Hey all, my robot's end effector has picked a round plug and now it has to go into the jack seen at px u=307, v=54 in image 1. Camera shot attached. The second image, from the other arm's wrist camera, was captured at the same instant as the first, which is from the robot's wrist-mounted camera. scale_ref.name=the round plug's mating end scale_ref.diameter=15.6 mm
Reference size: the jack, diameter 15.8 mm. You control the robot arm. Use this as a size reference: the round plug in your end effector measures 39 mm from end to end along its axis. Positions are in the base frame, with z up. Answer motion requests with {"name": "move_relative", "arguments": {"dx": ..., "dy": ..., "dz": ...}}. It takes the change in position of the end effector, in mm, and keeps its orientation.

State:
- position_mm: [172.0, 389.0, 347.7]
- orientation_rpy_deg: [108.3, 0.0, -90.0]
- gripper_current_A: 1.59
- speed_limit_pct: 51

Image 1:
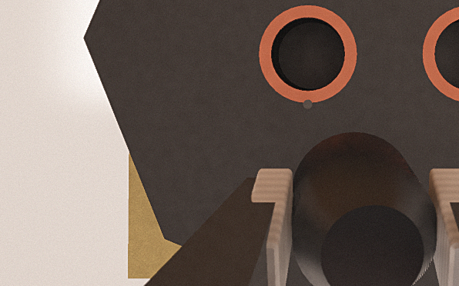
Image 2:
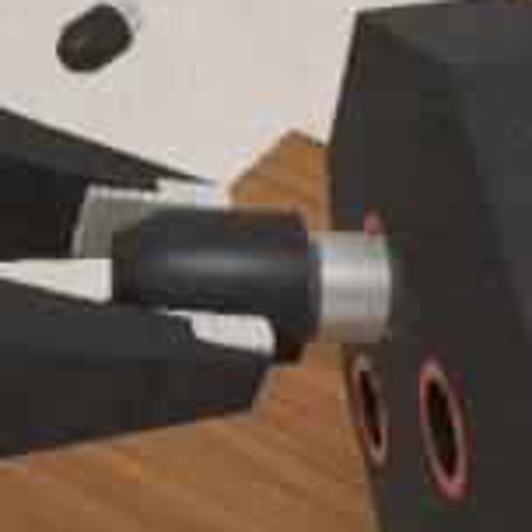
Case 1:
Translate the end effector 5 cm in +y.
{"name": "move_relative", "arguments": {"dx": 0.0, "dy": 50.0, "dz": 0.0}}
